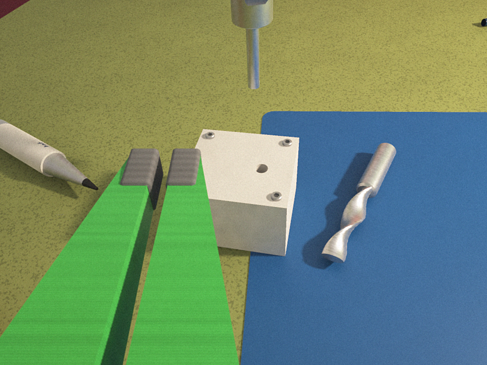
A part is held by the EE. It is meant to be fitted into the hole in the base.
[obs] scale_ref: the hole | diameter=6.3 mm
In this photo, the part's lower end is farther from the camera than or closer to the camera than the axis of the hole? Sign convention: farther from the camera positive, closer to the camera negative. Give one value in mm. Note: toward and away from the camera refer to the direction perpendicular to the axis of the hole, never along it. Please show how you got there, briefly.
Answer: Lower end at [253, 85], hole at [261, 168]
Gap along the axis ≈ 26.1 mm
Pushed straight in, it lands at [255, 127]
Its miss has a component of 40.7 px farther from the camera
Scale that way ≈ 1.31 px/mm
Offset = 40.7 / 1.31 = 31.1 mm
So: 31.1

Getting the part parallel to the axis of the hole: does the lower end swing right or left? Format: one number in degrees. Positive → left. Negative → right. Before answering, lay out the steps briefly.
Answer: Lower end at [253, 85]
30 mm back along its center line: [252, 25]
If it were straight, that would be at [250, 25]
The difference has a component of 1.3 px right
At about 2.32 px/mm, that's 1.3 / 2.32 = 0.6 mm
Its upper end leans asin(0.6 / 30) = 1° that way, so its lower end points left
So: -1
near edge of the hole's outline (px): [261, 173]
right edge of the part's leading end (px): [259, 85]
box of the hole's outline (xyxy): [254, 163, 268, 173]
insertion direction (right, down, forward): [0.06, 0.68, 0.73]
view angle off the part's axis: 57°
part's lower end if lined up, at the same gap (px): [260, 125]
